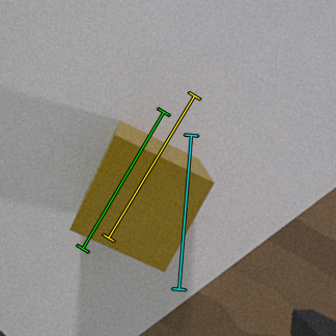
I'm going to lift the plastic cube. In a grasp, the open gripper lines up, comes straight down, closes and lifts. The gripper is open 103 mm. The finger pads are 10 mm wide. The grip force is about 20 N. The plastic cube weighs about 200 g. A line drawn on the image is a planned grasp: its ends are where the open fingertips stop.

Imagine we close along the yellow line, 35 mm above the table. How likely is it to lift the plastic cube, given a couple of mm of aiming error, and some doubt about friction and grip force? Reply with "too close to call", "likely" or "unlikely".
likely
